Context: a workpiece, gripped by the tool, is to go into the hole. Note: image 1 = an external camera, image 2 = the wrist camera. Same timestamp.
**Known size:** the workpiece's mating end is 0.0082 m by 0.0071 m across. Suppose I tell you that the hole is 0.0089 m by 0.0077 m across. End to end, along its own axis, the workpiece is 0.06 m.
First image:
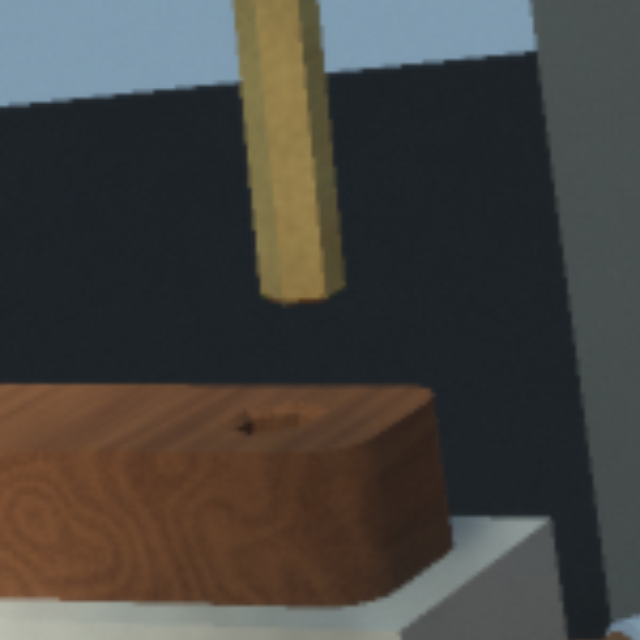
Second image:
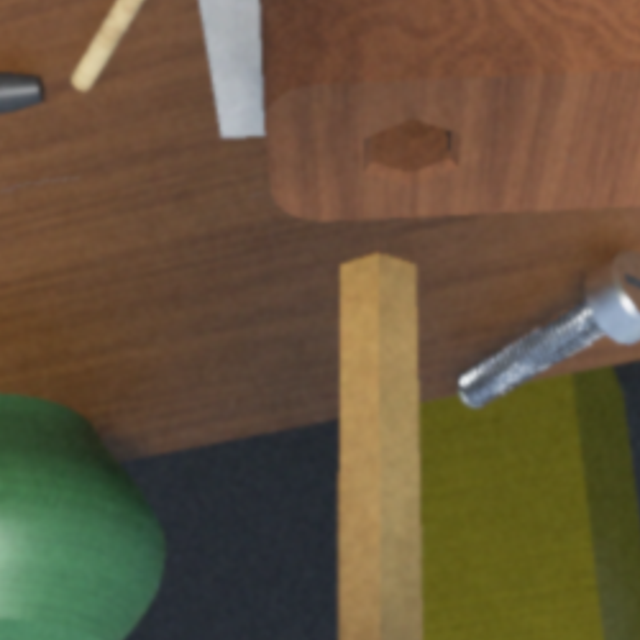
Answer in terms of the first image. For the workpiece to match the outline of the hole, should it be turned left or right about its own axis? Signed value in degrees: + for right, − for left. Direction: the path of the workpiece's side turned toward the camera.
0
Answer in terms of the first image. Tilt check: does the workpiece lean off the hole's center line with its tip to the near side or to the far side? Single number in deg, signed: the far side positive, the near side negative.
1
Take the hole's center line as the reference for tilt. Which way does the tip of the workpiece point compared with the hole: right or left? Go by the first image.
Left
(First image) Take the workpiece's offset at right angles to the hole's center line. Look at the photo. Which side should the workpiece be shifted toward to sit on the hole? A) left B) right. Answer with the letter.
A
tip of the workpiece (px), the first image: (303, 294)
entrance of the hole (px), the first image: (275, 417)
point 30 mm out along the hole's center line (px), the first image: (231, 119)
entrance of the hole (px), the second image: (411, 153)
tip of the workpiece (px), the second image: (378, 271)
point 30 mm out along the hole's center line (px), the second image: (434, 431)
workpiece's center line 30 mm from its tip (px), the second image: (380, 567)
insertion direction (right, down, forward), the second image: [-0.07, -0.92, 0.38]
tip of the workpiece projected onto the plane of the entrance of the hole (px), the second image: (371, 168)
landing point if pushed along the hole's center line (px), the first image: (320, 411)
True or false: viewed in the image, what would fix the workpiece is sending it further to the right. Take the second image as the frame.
True
